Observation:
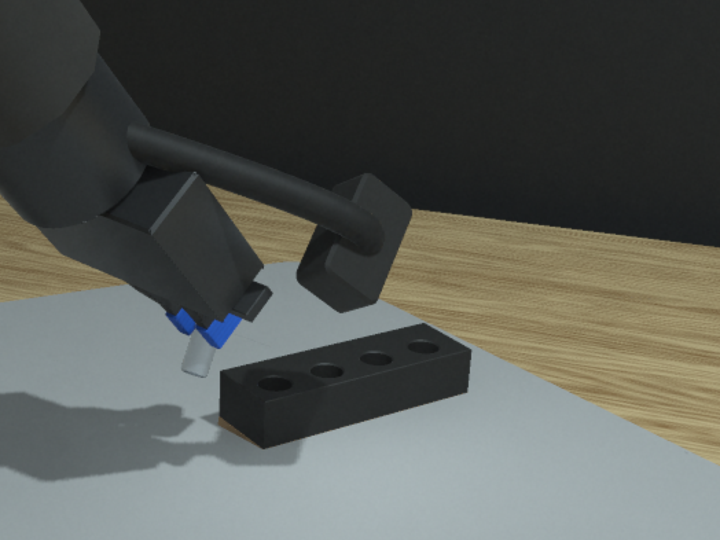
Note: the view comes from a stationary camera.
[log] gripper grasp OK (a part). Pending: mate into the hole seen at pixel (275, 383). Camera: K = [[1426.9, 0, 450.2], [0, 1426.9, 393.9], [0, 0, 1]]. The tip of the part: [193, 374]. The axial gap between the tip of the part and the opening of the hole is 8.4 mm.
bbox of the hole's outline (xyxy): [258, 376, 292, 390]
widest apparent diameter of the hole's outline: 34 px
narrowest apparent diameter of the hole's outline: 15 px
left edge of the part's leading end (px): [181, 370]
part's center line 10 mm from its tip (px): [200, 353]
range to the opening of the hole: 66.5 cm
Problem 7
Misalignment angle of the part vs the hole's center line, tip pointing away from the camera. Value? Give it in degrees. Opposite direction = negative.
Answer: -18.6
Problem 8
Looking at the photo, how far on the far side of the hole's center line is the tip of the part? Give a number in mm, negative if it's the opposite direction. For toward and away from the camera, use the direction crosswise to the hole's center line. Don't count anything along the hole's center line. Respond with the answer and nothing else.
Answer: -9.9
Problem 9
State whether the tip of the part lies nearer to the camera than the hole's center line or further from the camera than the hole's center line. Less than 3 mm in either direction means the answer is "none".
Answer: nearer
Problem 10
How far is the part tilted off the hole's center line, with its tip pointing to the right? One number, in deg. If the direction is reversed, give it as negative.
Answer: -17.0
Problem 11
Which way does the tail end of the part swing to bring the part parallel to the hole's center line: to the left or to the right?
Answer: left
